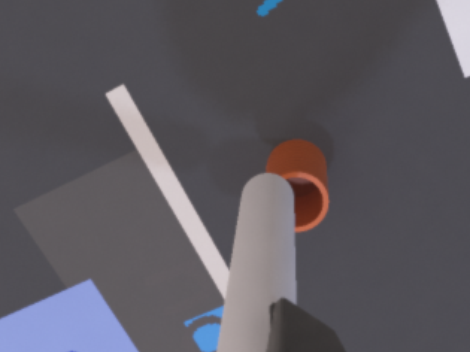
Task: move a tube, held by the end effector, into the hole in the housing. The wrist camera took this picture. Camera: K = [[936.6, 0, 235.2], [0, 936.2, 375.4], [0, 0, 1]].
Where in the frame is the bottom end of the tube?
(267, 199)
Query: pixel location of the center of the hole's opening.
(296, 202)
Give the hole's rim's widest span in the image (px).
54 px
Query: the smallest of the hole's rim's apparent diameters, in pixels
50 px
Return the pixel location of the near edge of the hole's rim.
(297, 177)
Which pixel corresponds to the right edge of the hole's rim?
(323, 203)
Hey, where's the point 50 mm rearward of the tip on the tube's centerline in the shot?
(263, 262)
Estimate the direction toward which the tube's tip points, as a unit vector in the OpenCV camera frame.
[0.05, -0.45, 0.89]
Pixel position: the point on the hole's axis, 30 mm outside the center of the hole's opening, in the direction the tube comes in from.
(296, 252)
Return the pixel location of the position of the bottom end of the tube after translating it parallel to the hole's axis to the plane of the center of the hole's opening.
(268, 183)
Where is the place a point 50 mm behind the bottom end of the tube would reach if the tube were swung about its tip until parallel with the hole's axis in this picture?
(261, 291)
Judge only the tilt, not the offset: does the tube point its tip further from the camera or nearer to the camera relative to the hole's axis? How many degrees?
further, 8.3 degrees
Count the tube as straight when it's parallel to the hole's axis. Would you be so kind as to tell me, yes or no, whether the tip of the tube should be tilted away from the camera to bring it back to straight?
No
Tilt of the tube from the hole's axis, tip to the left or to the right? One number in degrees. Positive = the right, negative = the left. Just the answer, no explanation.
-0.3
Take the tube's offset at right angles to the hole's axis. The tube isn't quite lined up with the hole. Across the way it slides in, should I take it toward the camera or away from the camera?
away
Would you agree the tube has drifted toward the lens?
Yes
